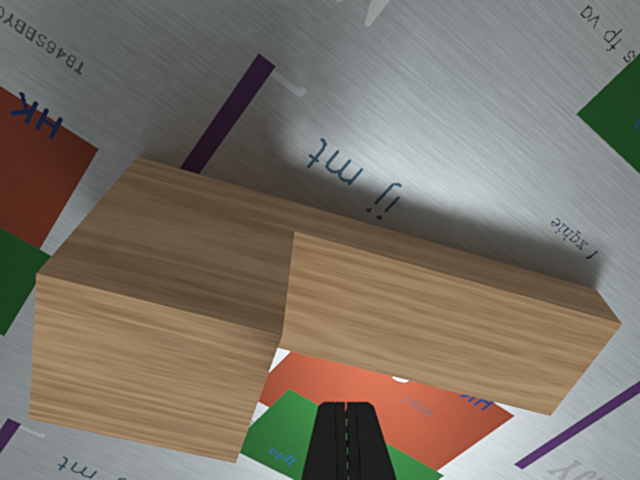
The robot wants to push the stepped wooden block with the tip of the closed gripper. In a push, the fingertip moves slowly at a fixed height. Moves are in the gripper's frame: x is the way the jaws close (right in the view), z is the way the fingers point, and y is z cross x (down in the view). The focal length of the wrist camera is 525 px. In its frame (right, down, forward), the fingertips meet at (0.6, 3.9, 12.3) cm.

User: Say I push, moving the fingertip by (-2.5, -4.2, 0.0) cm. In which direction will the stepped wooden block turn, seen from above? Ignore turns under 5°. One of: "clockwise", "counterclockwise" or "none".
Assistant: counterclockwise
